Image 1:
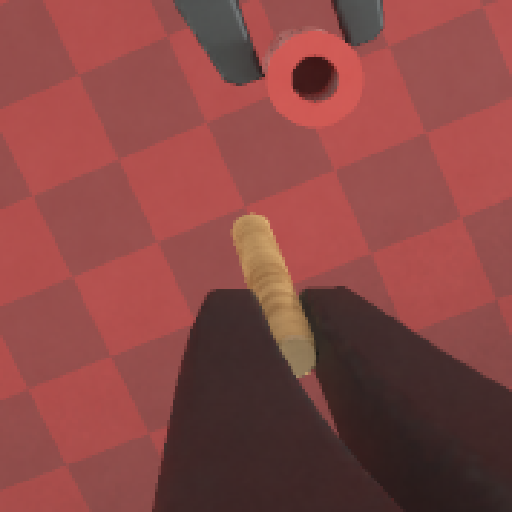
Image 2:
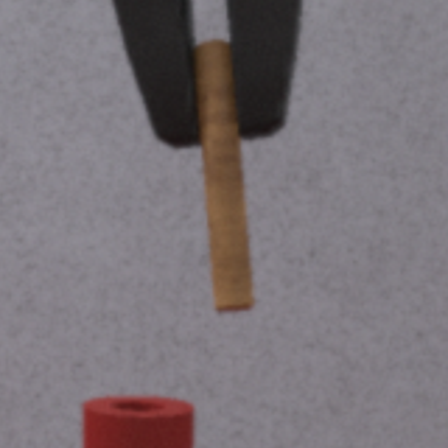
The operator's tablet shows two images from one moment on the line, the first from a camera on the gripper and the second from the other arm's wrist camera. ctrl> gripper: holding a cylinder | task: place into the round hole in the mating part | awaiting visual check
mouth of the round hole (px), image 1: (314,79)
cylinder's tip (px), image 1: (250,230)
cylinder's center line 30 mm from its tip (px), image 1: (287,334)
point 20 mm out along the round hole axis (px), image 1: (322,89)
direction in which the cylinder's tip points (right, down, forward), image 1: [-0.01, -0.27, 0.96]
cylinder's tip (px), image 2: (234,310)
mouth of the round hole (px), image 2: (138,405)
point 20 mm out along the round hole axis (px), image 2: (140,236)
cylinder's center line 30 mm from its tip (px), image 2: (215,85)
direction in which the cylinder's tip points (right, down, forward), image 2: [0.06, 0.99, -0.13]
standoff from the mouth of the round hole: 0.0095 m
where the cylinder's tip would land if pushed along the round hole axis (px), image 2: (233,382)
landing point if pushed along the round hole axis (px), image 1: (250,218)
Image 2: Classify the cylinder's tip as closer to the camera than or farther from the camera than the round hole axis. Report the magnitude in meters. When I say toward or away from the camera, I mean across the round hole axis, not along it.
farther, 0.0177 m
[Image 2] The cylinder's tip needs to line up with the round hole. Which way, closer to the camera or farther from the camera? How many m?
closer, 0.0177 m
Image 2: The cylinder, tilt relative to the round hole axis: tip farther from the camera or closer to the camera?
closer
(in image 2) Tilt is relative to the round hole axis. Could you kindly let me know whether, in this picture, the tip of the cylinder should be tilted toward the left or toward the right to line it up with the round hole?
The tip should be tilted toward the left.
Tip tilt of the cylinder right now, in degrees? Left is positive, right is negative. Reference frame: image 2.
-5°
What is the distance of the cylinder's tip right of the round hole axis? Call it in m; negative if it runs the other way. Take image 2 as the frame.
0.0115
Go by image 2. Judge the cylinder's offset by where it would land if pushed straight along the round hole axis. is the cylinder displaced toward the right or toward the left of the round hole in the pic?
toward the right
